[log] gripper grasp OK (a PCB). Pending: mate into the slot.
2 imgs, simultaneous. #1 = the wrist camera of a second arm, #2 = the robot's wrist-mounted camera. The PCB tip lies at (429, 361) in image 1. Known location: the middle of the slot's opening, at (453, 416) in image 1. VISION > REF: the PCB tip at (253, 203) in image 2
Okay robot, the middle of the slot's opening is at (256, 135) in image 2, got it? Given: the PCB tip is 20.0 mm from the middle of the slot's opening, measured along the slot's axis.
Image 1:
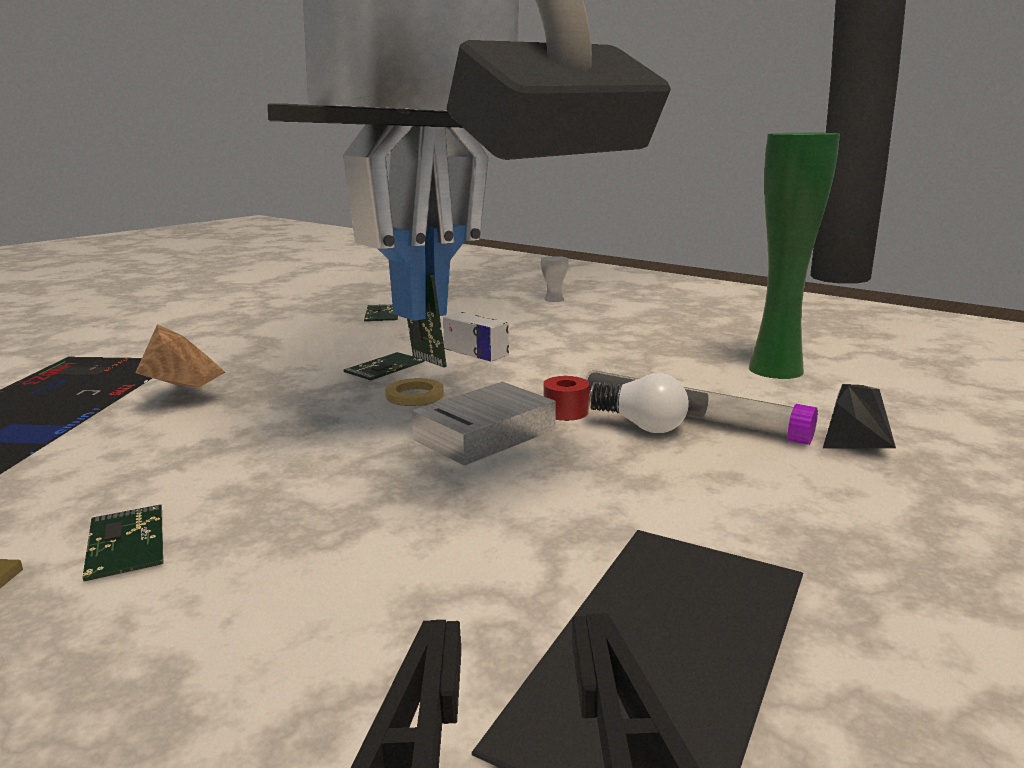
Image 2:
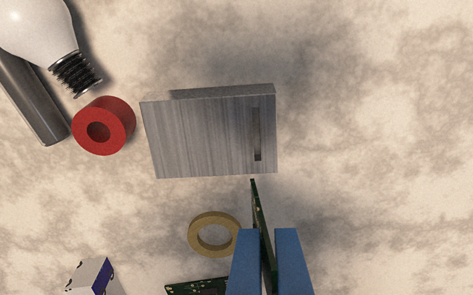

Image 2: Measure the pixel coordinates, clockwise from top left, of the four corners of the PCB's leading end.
(249, 178), (254, 177), (256, 226), (252, 226)
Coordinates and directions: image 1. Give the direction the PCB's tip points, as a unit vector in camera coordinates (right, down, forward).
[0.09, 0.91, 0.40]
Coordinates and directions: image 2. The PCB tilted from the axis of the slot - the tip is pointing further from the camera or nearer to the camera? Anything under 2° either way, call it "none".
none
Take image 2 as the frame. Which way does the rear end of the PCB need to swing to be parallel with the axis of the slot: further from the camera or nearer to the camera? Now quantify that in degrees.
nearer, 1°
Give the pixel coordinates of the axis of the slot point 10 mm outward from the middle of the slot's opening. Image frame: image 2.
(257, 146)
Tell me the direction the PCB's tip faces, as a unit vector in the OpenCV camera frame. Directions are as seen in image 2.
[-0.09, -0.45, 0.89]
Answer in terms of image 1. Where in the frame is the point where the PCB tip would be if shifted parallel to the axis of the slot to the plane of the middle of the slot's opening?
(431, 402)
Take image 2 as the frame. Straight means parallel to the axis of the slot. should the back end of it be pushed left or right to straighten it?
left
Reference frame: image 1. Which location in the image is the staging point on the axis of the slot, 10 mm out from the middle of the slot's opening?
(452, 395)
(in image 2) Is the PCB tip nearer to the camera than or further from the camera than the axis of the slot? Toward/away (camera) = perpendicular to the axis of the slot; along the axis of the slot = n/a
further
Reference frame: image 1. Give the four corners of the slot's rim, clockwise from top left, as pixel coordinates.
(433, 409), (438, 408), (473, 423), (468, 425)
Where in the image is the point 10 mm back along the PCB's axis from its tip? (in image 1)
(426, 341)
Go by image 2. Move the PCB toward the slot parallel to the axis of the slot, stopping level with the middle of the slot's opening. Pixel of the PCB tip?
(251, 175)
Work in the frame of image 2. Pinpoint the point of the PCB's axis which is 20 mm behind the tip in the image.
(261, 240)
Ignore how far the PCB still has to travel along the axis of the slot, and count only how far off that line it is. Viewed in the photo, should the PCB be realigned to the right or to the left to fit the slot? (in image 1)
Right
